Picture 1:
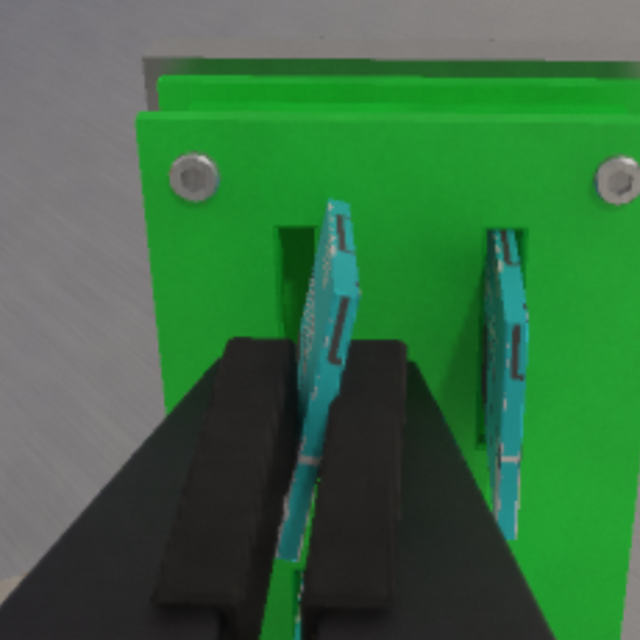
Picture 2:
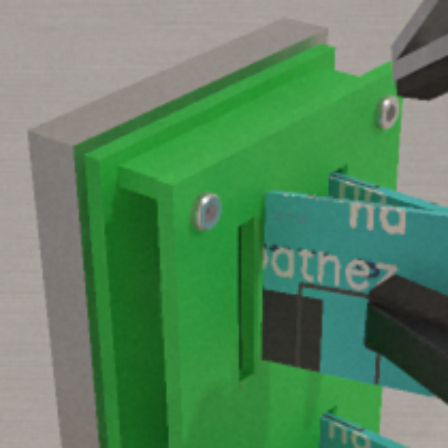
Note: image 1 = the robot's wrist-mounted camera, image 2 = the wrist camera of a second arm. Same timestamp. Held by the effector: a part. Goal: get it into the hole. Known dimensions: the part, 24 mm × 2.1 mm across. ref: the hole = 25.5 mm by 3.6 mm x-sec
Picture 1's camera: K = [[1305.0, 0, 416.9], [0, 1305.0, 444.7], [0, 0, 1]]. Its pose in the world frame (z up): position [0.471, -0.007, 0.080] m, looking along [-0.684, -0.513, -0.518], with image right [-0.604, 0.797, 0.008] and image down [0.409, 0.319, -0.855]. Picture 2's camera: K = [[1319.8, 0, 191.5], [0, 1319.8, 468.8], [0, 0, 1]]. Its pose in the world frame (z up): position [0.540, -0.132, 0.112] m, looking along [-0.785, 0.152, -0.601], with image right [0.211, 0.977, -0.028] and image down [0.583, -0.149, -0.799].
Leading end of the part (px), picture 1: (313, 312)
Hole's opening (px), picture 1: (300, 343)
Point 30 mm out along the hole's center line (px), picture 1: (274, 499)
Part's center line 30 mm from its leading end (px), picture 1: (315, 423)
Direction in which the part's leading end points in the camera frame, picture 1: [-0.08, -0.40, 0.91]
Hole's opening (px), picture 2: (248, 304)
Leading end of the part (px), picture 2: (266, 276)
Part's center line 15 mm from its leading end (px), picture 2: (358, 292)
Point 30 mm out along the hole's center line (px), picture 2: (426, 374)
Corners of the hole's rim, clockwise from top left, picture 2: (240, 228), (256, 219), (256, 374), (241, 384)
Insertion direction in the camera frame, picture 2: [-0.76, -0.37, 0.53]
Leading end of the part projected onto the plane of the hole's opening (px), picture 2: (255, 272)
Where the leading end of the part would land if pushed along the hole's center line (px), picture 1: (315, 304)

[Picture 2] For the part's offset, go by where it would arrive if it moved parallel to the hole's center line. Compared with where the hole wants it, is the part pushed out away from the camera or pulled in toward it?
Pulled in

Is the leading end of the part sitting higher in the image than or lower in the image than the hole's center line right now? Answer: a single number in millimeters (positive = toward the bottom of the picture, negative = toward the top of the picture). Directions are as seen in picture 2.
-4.6

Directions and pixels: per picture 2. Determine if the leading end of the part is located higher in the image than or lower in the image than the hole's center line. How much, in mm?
Higher, 4.6 mm

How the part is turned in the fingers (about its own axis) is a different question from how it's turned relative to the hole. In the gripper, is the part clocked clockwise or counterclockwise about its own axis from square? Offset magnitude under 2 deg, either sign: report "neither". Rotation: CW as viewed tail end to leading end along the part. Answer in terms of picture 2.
Clockwise

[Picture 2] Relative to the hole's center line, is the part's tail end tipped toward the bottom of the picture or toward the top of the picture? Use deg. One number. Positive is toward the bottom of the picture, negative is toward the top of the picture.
-8.8

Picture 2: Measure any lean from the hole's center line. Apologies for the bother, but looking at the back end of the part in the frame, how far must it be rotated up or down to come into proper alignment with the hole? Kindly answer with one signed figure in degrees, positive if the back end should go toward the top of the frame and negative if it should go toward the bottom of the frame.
-8.8°

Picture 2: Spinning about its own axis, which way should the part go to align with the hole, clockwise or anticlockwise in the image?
It should go anticlockwise.

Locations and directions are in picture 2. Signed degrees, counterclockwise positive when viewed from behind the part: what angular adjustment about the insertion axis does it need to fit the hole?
+13.5
